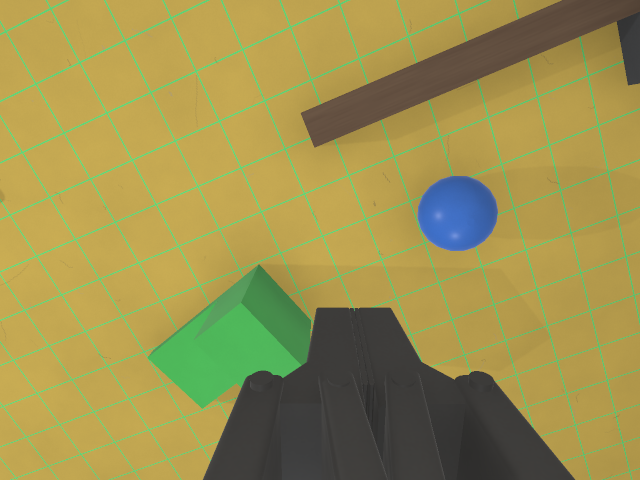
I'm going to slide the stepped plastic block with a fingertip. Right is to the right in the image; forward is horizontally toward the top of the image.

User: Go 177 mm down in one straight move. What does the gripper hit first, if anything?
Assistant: The table
